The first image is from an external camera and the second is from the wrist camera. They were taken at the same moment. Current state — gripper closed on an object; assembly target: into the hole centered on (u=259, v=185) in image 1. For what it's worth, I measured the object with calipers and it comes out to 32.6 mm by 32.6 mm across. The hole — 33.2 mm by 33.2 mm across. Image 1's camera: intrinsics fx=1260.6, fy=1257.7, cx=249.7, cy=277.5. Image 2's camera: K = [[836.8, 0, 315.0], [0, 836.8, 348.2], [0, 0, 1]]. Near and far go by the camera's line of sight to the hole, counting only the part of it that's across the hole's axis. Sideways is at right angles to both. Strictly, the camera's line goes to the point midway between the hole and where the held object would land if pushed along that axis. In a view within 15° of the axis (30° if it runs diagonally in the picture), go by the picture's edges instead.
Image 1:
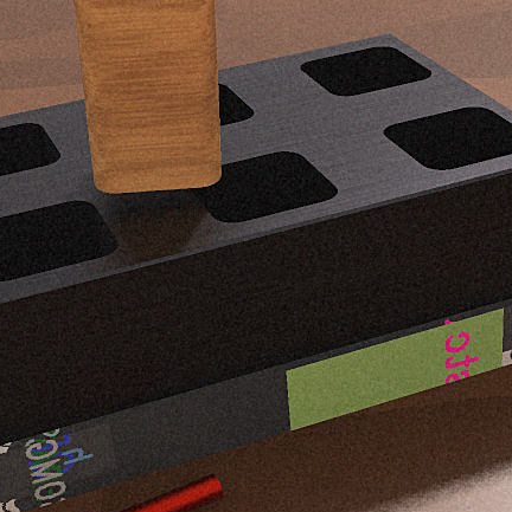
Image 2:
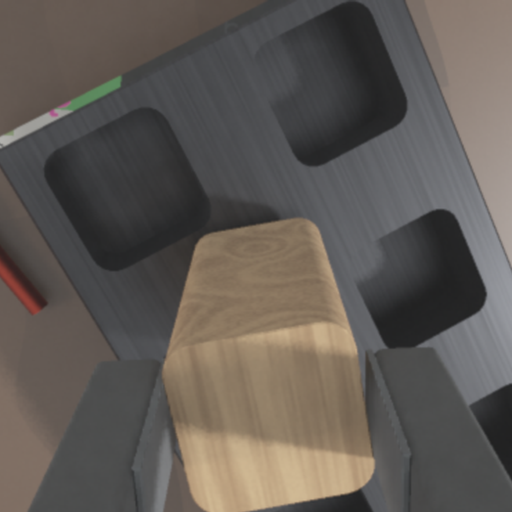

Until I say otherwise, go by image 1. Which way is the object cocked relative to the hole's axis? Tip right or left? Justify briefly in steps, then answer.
Tip at (156, 155)
30 mm back along its center line: (148, 54)
If it were straight, that would be at (142, 47)
The difference has a component of 6.2 px right
At about 4.03 px/mm, that's 6.2 / 4.03 = 1.5 mm
Its tail end leans asin(1.5 / 30) = 3° that way, so its tip points left
Final answer: left
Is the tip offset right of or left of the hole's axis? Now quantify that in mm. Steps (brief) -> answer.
Tip at (156, 155), hole at (259, 185)
Gap along the axis ≈ 5.9 mm
Pushed straight in, it lands at (158, 176)
Its miss has a component of 99.4 px left
Scale that way ≈ 3.84 px/mm
Offset = 99.4 / 3.84 = 25.9 mm
Final answer: left, 25.9 mm
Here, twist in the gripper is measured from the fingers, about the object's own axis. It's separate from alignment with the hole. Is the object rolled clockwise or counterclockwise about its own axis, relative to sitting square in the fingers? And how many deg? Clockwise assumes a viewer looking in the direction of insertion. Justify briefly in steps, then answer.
Across its tip, its midline runs from (93, 160) to (218, 151)
Square in the fingers, that would run from (94, 155) to (218, 156)
So it's rolled about 8° counterclockwise
Final answer: counterclockwise, 8 degrees
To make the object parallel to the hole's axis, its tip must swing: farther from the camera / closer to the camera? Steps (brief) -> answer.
If it were straight, the object would be seen about 66° from end-on
It's seen about 57° from end-on
Its tail end leans 66 - 57 = 9° closer to the camera, so its tip points farther from the camera
Final answer: closer
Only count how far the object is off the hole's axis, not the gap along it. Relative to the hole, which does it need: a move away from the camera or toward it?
toward
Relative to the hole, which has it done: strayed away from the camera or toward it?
away
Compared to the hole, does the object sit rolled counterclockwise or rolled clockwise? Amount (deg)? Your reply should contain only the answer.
clockwise, 16 degrees
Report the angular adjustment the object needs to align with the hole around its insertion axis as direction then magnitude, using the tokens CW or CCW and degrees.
CCW 16
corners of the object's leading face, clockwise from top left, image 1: (93, 126), (213, 118), (223, 186), (94, 195)
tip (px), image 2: (265, 286)
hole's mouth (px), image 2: (236, 381)
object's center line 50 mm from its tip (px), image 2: (268, 356)
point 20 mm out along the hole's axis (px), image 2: (246, 406)
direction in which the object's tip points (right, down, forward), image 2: [-0.07, -0.36, 0.93]
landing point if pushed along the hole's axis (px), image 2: (261, 281)
